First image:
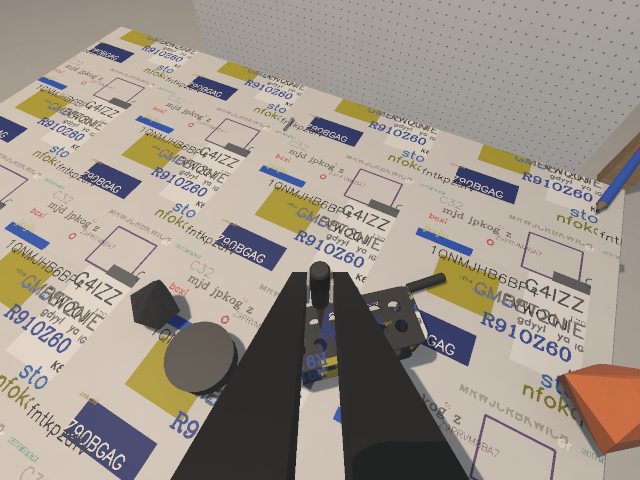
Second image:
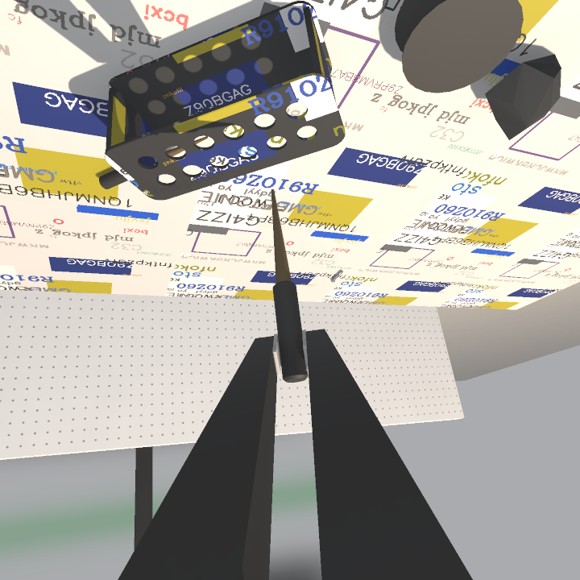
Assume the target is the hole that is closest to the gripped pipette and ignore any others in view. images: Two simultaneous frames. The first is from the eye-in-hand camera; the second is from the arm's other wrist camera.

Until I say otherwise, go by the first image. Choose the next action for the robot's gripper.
It's lined up and straight, so guide it straight in.
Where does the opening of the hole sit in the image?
[320, 345]
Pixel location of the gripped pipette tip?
[320, 328]
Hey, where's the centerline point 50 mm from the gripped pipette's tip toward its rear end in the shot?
[320, 298]
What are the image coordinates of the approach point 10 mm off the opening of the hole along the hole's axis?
[320, 341]
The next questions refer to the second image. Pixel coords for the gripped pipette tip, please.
[272, 190]
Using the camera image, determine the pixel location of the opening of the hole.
[264, 122]
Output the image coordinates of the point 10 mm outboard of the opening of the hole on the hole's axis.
[266, 139]
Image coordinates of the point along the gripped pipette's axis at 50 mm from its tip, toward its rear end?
[285, 296]
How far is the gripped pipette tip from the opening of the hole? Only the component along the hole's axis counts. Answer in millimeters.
37.1 mm
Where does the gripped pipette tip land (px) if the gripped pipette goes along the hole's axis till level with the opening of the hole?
[264, 123]
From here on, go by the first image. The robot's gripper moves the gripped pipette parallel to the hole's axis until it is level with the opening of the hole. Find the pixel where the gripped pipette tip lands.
[320, 343]
